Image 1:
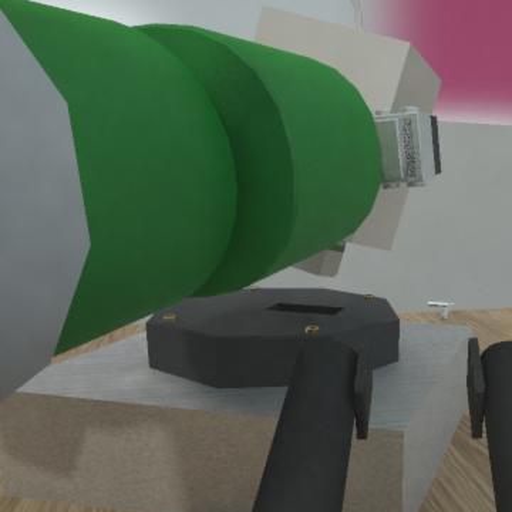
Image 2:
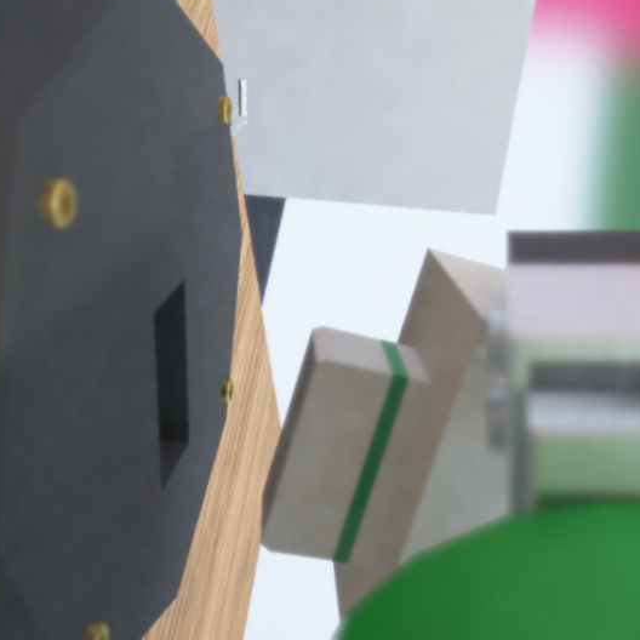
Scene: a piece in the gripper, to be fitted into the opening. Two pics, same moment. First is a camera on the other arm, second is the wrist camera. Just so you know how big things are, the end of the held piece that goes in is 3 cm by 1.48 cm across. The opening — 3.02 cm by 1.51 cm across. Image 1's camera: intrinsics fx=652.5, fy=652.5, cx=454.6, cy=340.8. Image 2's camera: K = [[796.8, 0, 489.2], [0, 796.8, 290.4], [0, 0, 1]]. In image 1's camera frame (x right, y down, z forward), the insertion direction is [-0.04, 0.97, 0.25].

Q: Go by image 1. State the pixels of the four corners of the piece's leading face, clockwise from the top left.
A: (253, 253), (272, 255), (334, 277), (318, 275)
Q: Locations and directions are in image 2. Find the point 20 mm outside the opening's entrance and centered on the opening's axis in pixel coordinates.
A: (302, 392)
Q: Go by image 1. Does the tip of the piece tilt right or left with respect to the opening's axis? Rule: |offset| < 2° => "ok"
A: Left
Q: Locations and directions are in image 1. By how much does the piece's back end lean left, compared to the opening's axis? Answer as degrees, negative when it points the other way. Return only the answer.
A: -17
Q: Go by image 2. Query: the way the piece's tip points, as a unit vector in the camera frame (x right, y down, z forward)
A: [-0.91, -0.25, -0.32]
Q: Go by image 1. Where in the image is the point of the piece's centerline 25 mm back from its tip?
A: (312, 203)
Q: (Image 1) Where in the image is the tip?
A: (294, 265)
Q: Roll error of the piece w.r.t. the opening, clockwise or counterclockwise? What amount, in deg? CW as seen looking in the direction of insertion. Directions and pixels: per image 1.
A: 6° clockwise
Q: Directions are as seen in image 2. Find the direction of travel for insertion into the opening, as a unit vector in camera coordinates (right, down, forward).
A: [-0.99, -0.08, -0.10]
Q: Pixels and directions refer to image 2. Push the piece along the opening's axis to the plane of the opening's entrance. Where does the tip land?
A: (149, 424)
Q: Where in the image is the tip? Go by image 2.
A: (287, 432)
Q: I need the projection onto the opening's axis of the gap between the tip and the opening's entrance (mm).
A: 19.6
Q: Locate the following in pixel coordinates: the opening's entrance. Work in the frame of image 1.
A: (305, 308)
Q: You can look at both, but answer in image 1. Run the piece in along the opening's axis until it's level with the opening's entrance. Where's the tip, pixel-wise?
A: (295, 314)
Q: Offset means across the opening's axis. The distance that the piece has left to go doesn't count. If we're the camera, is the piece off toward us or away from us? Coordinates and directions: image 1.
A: toward us
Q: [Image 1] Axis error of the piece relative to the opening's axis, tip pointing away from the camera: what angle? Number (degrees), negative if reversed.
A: -3
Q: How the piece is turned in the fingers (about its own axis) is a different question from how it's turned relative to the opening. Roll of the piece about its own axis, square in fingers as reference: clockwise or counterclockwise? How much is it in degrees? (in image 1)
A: 4° clockwise
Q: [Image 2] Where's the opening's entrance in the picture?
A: (173, 384)
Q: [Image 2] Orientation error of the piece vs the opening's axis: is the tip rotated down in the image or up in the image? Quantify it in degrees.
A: 8° up
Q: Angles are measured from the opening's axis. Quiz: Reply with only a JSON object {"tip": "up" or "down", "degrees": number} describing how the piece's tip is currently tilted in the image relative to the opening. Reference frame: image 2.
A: {"tip": "up", "degrees": 8}
